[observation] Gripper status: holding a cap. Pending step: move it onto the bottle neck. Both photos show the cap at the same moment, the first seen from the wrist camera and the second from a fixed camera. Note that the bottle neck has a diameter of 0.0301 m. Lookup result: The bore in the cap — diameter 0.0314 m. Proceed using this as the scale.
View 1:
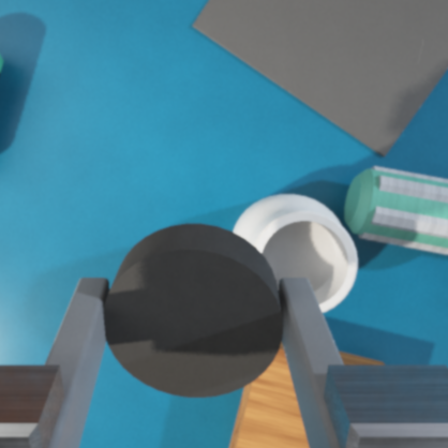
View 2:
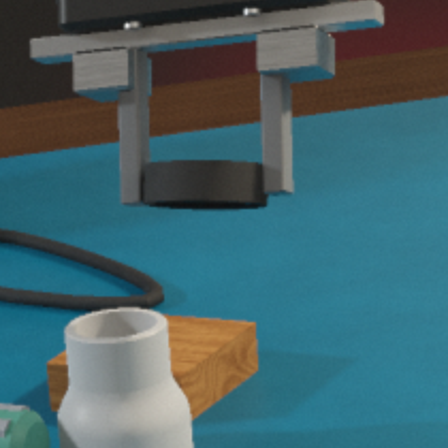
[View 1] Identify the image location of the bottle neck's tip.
(304, 264)
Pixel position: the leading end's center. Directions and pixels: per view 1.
(195, 296)
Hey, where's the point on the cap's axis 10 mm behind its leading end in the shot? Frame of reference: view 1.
(192, 325)
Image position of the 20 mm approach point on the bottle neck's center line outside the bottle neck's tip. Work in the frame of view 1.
(318, 276)
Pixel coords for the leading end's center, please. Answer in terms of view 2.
(205, 205)
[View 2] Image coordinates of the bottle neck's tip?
(115, 324)
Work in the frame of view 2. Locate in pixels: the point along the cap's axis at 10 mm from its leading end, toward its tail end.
(206, 170)
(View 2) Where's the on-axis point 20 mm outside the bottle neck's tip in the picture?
(109, 260)
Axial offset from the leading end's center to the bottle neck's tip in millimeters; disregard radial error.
35.3 mm
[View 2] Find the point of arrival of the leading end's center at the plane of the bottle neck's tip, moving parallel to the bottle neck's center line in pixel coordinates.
(213, 321)
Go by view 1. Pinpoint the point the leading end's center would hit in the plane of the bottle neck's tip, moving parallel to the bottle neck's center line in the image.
(202, 270)
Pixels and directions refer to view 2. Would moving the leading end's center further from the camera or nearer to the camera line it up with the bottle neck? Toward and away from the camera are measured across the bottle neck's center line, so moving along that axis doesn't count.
further
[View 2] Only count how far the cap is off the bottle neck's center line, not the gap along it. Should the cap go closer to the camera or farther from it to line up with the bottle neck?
Farther
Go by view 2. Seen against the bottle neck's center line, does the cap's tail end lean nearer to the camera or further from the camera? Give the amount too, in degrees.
further, 20 degrees
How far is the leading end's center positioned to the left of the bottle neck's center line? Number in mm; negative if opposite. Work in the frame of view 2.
-28.3
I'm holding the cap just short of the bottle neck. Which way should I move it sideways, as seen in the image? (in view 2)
Left.
